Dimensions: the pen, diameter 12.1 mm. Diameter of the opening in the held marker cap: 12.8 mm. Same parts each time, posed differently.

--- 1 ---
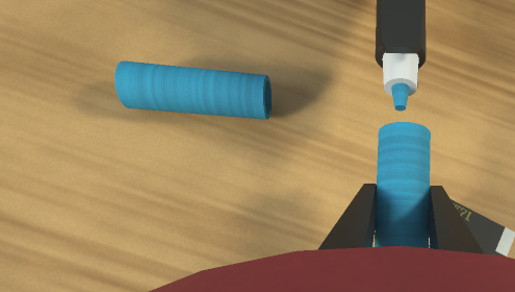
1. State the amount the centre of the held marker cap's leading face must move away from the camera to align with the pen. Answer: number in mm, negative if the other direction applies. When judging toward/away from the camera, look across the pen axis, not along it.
-1.0
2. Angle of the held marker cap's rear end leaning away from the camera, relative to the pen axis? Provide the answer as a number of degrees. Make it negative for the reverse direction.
5

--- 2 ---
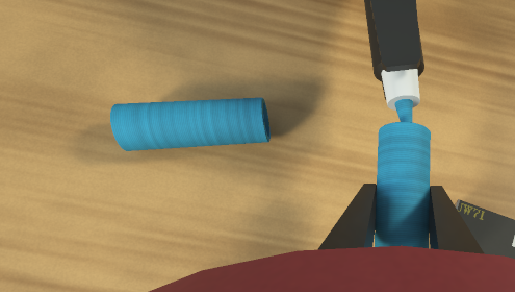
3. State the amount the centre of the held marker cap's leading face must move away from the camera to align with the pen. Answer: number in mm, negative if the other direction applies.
1.1
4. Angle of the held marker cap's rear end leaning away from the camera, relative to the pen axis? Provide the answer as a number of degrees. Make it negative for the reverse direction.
-1

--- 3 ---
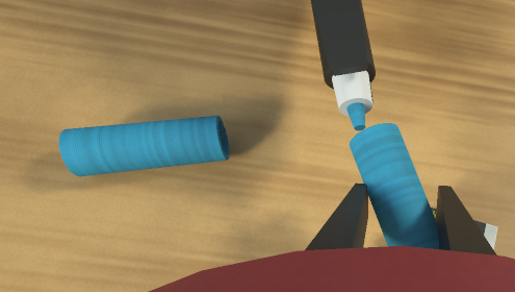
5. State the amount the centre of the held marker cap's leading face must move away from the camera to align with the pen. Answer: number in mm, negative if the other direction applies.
-1.5
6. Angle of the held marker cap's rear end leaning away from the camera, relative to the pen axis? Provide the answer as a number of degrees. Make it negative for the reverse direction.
4

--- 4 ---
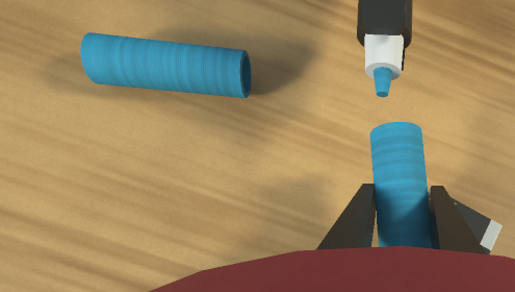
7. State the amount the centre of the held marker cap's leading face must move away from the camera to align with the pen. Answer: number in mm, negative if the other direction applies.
-8.1
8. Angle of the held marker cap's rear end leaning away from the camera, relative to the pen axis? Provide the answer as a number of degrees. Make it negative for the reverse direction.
0

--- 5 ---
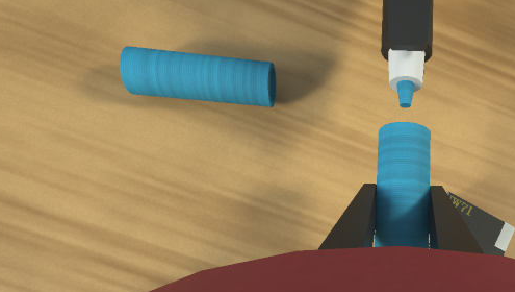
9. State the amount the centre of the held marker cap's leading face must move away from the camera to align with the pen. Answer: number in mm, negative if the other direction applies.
0.0
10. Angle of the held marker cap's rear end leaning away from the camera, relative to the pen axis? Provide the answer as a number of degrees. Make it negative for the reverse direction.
0

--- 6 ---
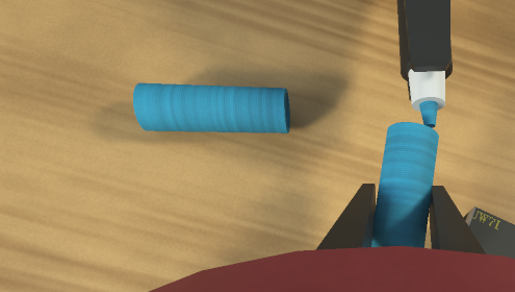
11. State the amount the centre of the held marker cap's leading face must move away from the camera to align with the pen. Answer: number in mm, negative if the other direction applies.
-0.7
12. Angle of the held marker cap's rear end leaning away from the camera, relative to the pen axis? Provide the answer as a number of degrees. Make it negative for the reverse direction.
-2

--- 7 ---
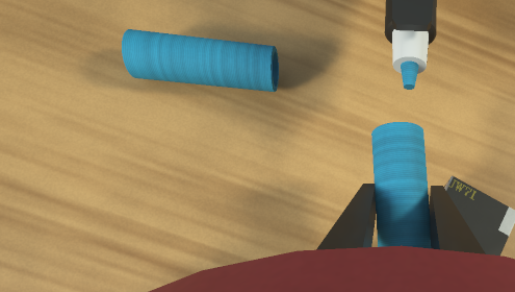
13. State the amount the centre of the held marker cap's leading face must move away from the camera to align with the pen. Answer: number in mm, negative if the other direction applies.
-1.7
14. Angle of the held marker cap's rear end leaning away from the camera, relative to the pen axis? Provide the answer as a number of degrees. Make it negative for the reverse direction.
0

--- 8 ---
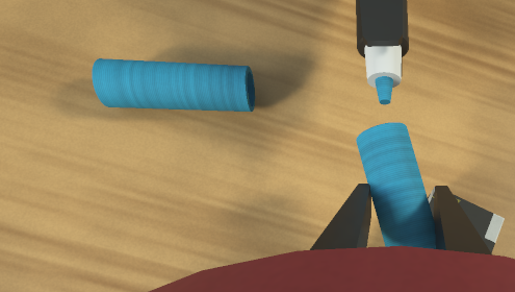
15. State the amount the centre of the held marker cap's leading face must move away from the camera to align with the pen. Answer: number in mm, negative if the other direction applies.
-0.5
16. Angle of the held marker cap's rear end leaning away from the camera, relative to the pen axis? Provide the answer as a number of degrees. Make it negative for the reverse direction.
2
